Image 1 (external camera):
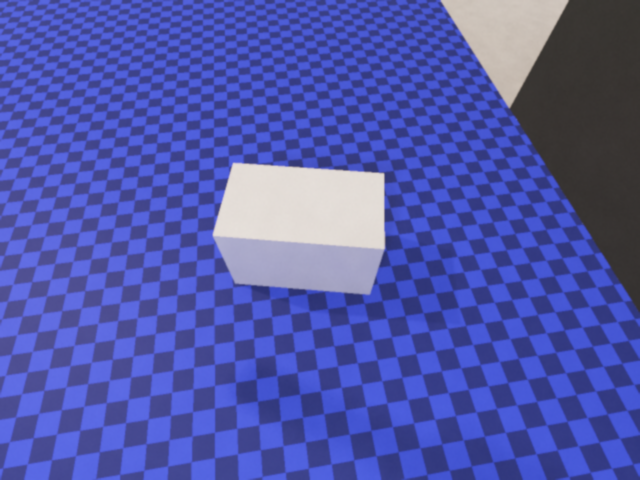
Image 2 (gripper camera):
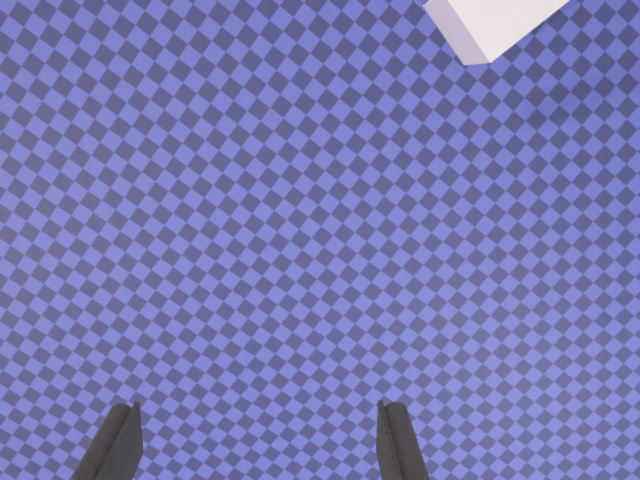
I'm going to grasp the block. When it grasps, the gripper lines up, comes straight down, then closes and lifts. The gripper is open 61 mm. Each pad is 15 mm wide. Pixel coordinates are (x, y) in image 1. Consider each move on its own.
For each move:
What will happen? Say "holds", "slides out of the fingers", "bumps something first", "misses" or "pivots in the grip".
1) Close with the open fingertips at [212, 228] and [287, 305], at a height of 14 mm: slides out of the fingers
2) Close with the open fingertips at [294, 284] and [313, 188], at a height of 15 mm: holds
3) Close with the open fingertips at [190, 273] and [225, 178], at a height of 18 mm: misses
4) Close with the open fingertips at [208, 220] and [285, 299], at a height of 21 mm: slides out of the fingers
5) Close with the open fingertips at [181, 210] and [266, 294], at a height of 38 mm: slides out of the fingers
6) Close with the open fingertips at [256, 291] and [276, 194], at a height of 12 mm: holds
